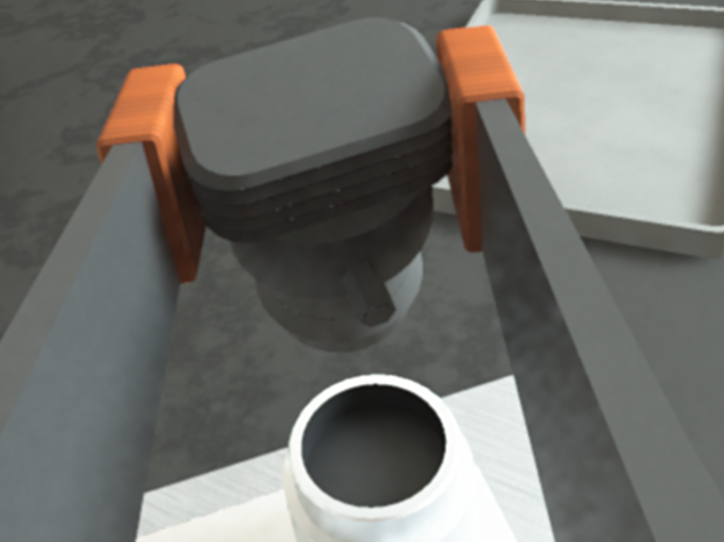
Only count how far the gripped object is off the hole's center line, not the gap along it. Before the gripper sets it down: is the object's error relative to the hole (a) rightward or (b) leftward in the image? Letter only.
b

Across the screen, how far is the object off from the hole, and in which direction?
1.2 mm to the left

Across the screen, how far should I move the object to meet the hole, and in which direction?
1.2 mm to the right

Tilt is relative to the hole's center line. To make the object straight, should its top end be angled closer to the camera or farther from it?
It should be angled farther from the camera.

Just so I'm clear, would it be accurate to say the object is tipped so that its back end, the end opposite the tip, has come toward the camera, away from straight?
Yes

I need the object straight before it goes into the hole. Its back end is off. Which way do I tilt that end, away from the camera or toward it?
Away from the camera.

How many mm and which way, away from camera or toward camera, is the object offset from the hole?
6.7 mm away from the camera.

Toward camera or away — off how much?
6.7 mm away from the camera.
